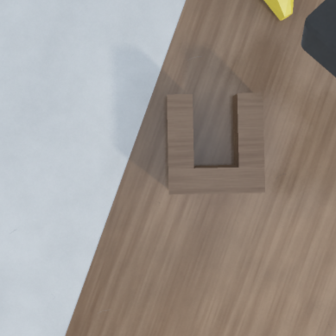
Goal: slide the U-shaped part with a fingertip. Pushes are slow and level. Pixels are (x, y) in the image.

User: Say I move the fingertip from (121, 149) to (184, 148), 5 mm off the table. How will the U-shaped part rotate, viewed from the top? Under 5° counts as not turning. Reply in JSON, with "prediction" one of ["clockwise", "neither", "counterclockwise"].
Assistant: {"prediction": "neither"}
